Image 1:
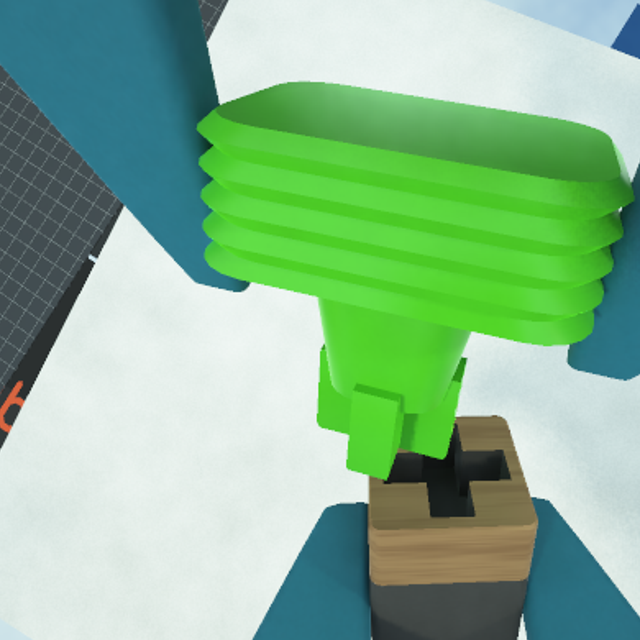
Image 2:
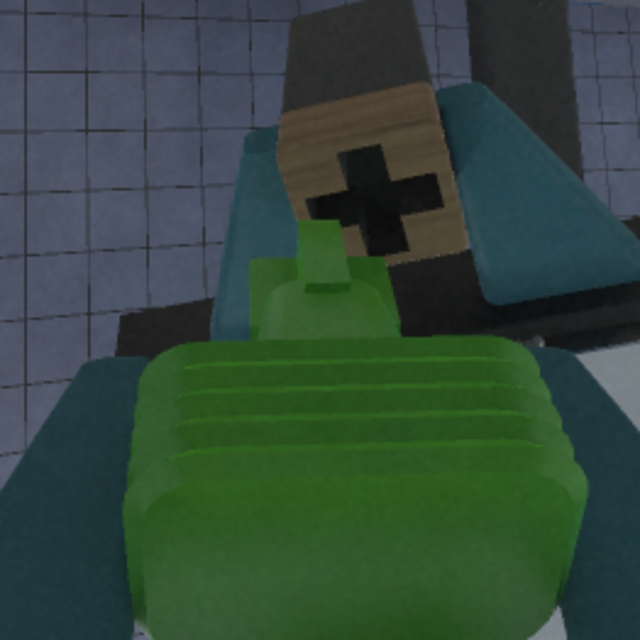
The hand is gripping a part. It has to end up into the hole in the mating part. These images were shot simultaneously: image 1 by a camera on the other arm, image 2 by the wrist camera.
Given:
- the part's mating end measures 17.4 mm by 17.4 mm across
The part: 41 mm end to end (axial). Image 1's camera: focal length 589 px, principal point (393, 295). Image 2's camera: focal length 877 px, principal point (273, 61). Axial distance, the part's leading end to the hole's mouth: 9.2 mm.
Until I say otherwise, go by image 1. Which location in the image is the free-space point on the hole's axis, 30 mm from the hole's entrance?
(456, 283)

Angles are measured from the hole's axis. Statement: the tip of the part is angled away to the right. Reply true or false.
false

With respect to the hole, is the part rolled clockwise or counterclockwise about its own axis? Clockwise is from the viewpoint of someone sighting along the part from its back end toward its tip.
Clockwise

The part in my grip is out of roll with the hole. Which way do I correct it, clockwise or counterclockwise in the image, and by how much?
Counterclockwise, by 17°.

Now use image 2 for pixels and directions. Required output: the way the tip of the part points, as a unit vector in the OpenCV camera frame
[-0.04, -0.43, 0.90]

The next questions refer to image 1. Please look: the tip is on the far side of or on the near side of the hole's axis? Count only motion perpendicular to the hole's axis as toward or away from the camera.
Near side

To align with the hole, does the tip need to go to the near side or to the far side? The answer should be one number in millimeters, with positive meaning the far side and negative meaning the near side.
3

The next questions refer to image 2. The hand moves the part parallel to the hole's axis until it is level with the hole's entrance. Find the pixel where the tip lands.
(316, 229)

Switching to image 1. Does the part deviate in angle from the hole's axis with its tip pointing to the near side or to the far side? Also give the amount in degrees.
0 degrees

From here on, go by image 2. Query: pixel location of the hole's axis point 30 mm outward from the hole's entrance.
(387, 369)

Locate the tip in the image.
(315, 272)

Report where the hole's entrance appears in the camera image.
(374, 203)

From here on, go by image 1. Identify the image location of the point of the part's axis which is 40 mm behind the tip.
(423, 130)

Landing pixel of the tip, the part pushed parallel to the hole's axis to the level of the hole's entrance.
(385, 480)

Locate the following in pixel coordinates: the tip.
(384, 430)

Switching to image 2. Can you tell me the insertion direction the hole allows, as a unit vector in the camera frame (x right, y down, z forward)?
[0.06, -0.44, 0.90]

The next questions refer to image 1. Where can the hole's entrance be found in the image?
(445, 466)

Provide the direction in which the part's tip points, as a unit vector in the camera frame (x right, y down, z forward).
[-0.10, 0.87, 0.49]

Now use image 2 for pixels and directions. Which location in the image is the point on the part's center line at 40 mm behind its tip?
(354, 563)

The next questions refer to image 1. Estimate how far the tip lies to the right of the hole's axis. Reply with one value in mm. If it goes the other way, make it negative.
-9

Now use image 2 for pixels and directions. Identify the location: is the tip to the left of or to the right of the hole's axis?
Left

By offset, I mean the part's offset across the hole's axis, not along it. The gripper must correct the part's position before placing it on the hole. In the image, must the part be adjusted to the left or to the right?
To the right

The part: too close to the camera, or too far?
Too far

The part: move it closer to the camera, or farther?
Closer
